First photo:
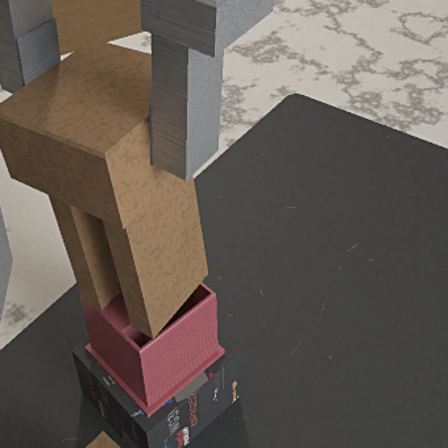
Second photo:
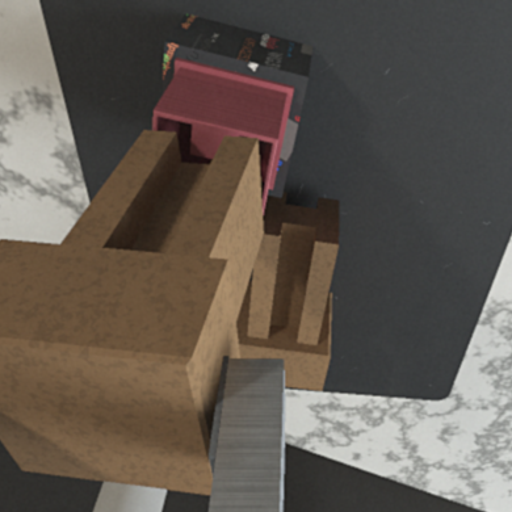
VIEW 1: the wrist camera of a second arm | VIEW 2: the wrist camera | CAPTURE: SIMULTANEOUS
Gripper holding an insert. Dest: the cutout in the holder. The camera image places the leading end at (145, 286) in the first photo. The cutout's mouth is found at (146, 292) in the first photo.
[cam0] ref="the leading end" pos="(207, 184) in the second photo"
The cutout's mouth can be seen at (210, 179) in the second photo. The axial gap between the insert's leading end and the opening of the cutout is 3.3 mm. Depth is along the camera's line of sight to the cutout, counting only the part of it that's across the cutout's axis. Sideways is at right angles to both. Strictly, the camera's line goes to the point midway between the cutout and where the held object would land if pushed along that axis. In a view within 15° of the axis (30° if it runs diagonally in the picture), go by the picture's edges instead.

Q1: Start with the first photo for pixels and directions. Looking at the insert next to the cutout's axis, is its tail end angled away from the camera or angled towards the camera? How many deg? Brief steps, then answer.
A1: If it were straight, the insert would be seen about 40° from end-on
It's seen about 42° from end-on
Its tail end leans 42 - 40 = 2° away from the camera, so its leading end points towards the camera
Answer: Away, 2°

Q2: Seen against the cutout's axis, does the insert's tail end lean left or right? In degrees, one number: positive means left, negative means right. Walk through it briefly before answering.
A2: Leading end at (145, 286)
50 mm back along its center line: (122, 192)
If it were straight, that would be at (133, 194)
The difference has a component of 10.5 px left
At about 2.85 px/mm, that's 10.5 / 2.85 = 3.7 mm
Its tail end leans asin(3.7 / 50) = 4° that way, so its leading end points right
Answer: 4

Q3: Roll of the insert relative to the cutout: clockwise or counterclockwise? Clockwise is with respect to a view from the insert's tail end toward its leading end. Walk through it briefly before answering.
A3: Across its leading end, its midline runs from (116, 318) to (172, 257)
Matched to the cutout, that would run from (109, 313) to (179, 261)
So it's rolled about 12° counterclockwise
Answer: Counterclockwise
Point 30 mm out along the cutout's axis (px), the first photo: (140, 240)
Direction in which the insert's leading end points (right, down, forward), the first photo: [0.14, 0.80, 0.59]
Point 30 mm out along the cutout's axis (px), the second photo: (191, 232)
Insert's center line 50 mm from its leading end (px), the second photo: (158, 286)
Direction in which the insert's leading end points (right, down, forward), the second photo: [0.13, -0.69, 0.71]
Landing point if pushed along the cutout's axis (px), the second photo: (209, 179)
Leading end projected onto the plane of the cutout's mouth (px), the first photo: (146, 292)

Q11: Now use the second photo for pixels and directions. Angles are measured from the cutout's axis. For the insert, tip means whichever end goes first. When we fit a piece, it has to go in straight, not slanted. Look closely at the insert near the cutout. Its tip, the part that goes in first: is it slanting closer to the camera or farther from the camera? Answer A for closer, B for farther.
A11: A
